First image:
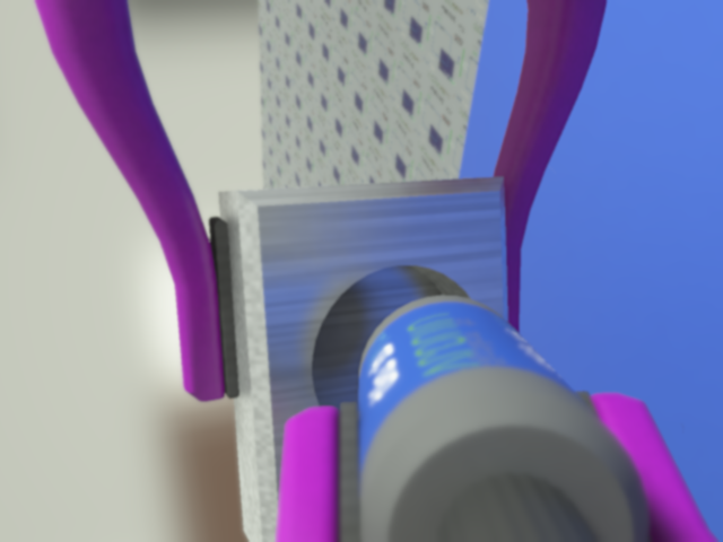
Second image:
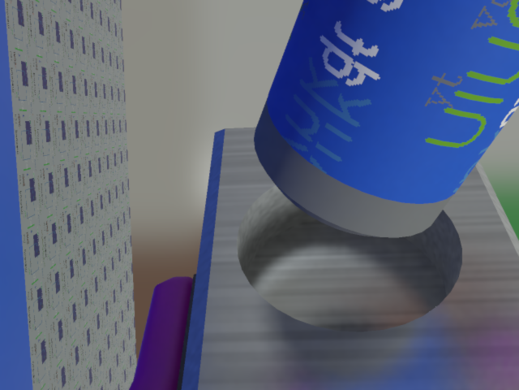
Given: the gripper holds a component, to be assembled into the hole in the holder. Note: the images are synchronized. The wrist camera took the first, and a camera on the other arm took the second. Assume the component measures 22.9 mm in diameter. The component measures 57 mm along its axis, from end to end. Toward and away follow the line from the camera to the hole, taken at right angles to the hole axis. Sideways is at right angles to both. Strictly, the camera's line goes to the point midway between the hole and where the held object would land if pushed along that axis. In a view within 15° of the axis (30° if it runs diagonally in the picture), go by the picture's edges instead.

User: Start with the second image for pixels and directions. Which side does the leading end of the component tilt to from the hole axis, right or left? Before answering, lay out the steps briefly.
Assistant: Leading end at [341, 177]
20 mm back along its center line: [425, 19]
If it were straight, that would be at [350, 11]
The difference has a component of 76.8 px right
At about 10.9 px/mm, that's 76.8 / 10.9 = 7.0 mm
Its tail end leans asin(7.0 / 20) = 20° that way, so its leading end points left
So: Left
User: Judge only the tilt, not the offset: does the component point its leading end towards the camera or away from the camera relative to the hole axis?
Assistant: Towards
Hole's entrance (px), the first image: [403, 360]
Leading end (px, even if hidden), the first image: [442, 374]
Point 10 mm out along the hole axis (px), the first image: [434, 375]
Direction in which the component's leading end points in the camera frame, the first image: [-0.01, -0.15, 0.99]
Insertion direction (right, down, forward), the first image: [-0.37, -0.10, 0.93]
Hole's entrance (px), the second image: [346, 237]
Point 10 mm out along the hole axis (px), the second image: [350, 178]
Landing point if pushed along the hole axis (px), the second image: [337, 238]
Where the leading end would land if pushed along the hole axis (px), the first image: [410, 359]
